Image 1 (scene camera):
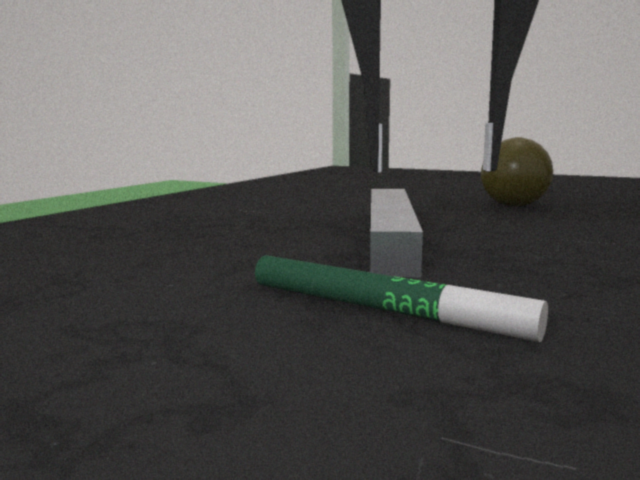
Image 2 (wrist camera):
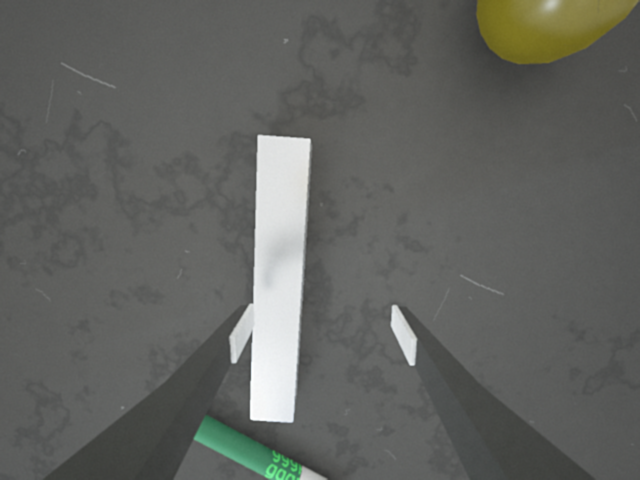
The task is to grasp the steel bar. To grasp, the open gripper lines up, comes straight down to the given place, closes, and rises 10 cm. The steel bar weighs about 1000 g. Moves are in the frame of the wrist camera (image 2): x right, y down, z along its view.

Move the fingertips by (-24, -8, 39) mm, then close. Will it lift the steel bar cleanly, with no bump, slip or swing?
Yes

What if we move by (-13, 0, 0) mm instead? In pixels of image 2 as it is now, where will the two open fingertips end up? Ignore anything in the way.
(228, 314) and (365, 315)

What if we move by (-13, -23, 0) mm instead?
(230, 270) and (367, 271)

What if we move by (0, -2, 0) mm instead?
(254, 310) and (391, 311)
